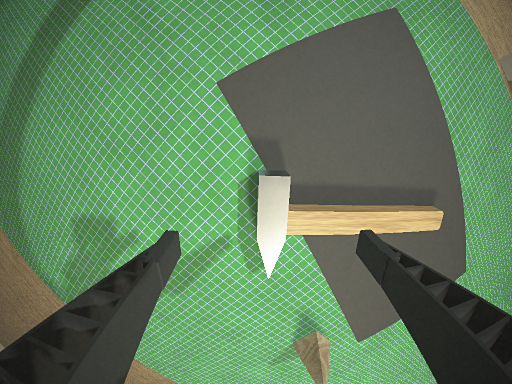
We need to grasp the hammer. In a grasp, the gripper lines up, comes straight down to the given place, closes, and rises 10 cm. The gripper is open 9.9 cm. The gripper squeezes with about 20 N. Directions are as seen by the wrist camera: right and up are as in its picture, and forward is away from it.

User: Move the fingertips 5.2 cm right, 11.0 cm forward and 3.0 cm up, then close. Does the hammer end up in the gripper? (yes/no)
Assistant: no
